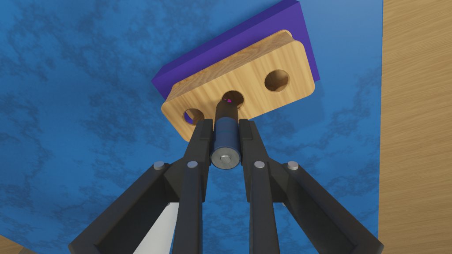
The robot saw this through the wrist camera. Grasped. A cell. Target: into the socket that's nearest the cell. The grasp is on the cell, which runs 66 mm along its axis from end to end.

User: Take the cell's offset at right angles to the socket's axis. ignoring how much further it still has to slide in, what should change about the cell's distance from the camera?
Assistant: make it closer
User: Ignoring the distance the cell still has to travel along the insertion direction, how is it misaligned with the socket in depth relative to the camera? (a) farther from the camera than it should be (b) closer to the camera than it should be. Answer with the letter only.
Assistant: a
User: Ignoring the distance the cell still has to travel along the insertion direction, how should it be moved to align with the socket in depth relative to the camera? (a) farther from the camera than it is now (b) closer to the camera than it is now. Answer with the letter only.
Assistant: b
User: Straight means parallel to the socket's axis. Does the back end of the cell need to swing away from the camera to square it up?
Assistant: Yes
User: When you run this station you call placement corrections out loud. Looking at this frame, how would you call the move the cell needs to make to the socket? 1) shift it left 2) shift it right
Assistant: 2
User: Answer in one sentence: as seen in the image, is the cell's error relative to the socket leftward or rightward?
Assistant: Its error is leftward.
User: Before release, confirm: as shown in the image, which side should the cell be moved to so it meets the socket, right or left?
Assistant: Right
